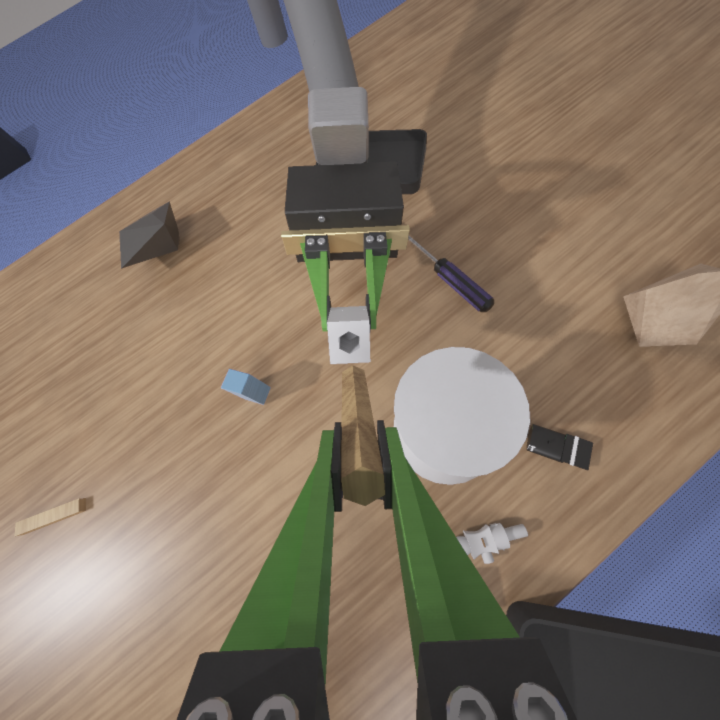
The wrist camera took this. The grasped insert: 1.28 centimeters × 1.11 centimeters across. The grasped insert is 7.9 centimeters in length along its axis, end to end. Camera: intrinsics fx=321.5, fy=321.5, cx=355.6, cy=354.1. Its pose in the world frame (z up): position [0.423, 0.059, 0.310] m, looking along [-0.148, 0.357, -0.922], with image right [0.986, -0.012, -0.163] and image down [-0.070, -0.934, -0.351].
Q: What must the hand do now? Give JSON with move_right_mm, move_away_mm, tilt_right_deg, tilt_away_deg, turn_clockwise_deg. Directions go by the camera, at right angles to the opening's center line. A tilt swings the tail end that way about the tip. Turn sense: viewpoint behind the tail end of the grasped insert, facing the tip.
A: {"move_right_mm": -2.3, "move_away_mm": -4.8, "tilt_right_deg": -1, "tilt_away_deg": 4, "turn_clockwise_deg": 2}
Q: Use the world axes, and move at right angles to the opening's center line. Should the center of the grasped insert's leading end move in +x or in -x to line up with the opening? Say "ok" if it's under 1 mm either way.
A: -x
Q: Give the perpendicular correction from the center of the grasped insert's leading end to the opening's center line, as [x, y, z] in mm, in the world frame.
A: [-1.7, 3.6, 3.6]
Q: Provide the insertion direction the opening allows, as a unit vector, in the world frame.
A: [-0.13, 0.67, -0.73]
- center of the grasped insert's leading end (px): (353, 377)
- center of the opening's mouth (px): (349, 342)
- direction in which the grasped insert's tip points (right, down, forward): [-0.04, -0.30, 0.95]
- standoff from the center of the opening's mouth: 38.4 mm
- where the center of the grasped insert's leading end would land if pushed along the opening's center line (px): (353, 350)
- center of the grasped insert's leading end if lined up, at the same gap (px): (349, 368)
